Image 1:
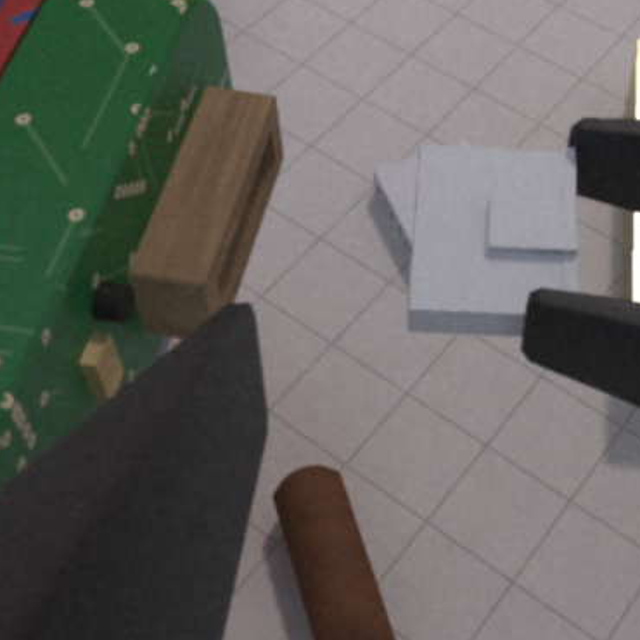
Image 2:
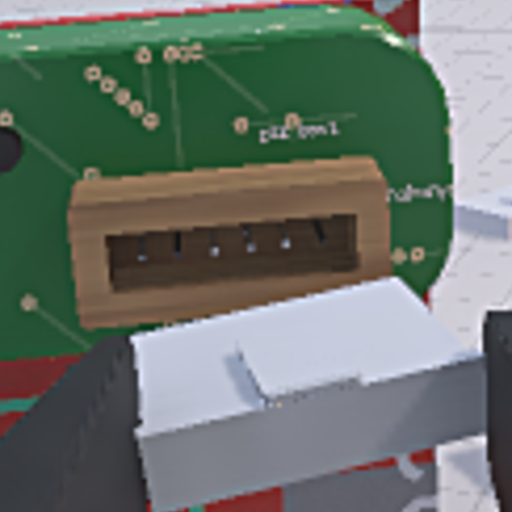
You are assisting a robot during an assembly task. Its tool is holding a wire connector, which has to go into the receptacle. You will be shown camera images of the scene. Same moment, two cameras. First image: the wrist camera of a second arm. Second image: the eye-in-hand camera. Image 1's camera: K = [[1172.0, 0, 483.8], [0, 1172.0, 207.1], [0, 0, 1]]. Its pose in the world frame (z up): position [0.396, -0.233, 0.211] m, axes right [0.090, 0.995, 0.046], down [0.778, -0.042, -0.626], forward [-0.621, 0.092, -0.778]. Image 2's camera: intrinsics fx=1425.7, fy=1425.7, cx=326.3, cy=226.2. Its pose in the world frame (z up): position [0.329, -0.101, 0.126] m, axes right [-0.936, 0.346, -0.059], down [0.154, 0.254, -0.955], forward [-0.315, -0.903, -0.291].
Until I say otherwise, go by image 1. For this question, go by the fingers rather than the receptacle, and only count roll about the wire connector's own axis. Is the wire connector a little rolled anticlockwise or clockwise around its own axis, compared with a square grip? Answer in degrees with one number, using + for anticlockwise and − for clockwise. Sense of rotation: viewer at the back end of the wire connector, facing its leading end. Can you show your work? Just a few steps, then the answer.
Across its leading end, its midline runs from [407, 320] to [418, 158]
Square in the fingers, that would run from [407, 316] to [418, 163]
So it's rolled about 5° anticlockwise
Final answer: +5
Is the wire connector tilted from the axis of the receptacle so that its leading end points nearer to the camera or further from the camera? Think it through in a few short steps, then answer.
If it were straight, the wire connector would be seen about 84° from end-on
It's seen about 88° from end-on
Its back end leans 88 - 84 = 4° further from the camera, so its leading end points nearer to the camera
Final answer: Nearer
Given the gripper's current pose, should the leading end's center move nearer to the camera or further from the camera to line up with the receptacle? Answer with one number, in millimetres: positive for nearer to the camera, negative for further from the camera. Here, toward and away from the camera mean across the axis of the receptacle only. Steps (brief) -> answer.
Image 1: leading end at [413, 235], receptacle at [248, 216]
Image 2: leading end at [265, 337], receptacle at [233, 253]
Let g be the gap along the axis, d the offset away from image 1's camera, and s the offset downward in image 1
s ≈ -0.7 mm
In image 1 it looks 23.9 mm out along the axis: 0.97 g + 0.25 d = 23.9
In image 2 it looks 8.7 mm out along the axis: 0.31 g + 0.81 d + 0.5 s = 8.7
Solving: g = 24.1 mm, d = 1.9 mm
Final answer: +1.9
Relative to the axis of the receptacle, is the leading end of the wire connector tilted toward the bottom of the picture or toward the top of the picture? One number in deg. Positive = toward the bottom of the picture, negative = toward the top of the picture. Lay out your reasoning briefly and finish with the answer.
Leading end at [413, 235]
20 mm back along its center line: [549, 241]
If it were straight, that would be at [548, 255]
The difference has a component of 13.6 px toward the top of the picture
At about 6.83 px/mm, that's 13.6 / 6.83 = 2.0 mm
Its back end leans asin(2.0 / 20) = 6° that way, so its leading end points toward the bottom of the picture
Final answer: +6
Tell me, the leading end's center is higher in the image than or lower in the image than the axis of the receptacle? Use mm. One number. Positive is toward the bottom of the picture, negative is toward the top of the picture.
-0.7
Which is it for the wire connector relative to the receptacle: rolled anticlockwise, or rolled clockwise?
Anticlockwise
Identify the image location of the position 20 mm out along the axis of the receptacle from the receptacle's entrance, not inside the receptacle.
[382, 235]
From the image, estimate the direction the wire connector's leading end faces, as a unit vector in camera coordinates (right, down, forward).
[-1.00, -0.05, -0.02]
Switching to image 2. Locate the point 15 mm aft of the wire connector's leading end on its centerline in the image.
[298, 395]
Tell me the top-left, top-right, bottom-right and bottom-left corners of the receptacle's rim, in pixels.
[104, 235], [355, 212], [358, 271], [111, 294]
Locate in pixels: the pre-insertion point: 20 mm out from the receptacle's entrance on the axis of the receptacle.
[244, 313]
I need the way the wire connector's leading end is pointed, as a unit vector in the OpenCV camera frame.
[-0.24, -0.27, 0.93]
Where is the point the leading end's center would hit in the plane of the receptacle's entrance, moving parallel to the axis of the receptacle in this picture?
[249, 262]
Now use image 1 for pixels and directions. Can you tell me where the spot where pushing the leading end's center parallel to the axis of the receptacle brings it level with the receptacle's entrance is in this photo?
[252, 212]
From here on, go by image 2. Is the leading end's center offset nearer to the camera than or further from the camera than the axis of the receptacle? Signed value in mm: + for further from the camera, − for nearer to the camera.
+1.4
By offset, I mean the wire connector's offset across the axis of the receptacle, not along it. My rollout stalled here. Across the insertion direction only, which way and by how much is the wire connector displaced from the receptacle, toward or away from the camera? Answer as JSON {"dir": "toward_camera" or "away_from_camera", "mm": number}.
{"dir": "away_from_camera", "mm": 1.4}
